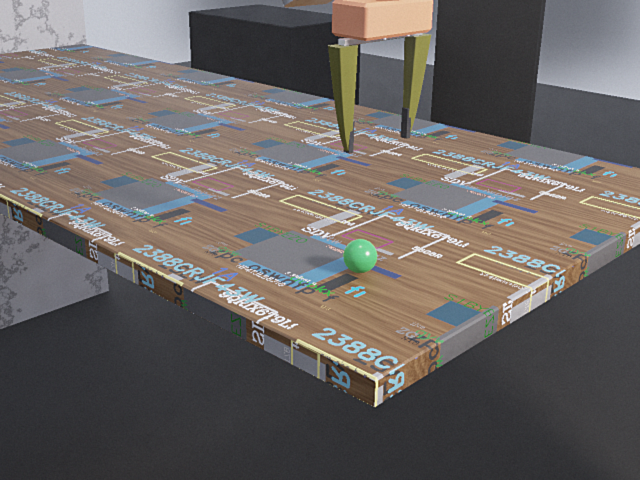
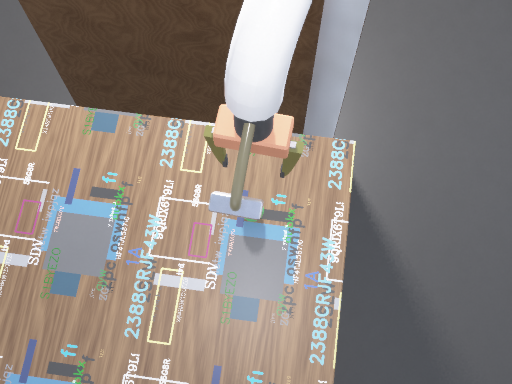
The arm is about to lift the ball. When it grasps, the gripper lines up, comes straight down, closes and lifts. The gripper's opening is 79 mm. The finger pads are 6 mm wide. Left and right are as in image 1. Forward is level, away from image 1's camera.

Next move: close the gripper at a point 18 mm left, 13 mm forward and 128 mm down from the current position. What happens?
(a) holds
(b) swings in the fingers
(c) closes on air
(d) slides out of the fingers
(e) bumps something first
a
